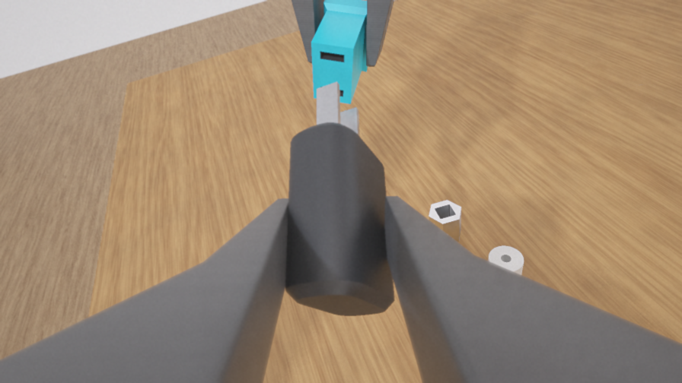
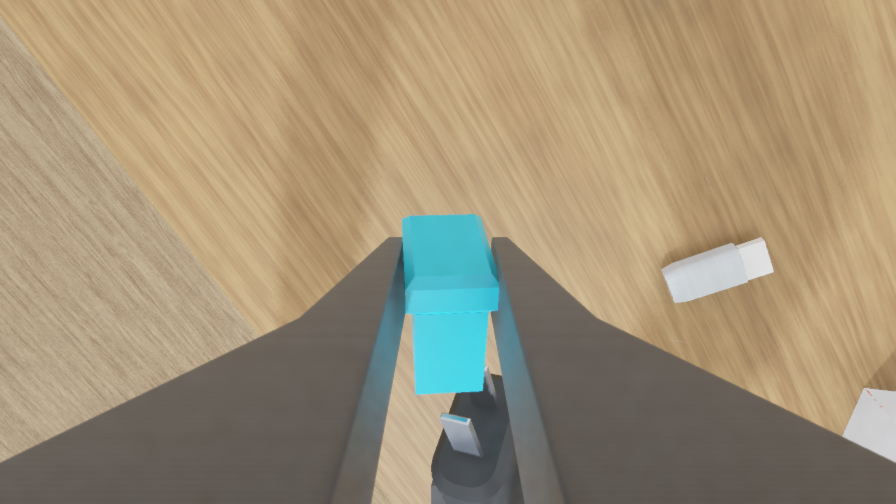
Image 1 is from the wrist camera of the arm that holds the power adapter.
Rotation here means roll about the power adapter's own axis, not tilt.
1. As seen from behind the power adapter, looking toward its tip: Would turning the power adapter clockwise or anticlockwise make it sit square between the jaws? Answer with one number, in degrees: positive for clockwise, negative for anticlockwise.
26.2
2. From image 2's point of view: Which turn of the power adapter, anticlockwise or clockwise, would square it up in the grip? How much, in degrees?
Anticlockwise, 26.2°
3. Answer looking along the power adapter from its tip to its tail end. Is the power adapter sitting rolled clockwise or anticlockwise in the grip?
Clockwise
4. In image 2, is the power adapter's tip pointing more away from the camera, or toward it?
Toward
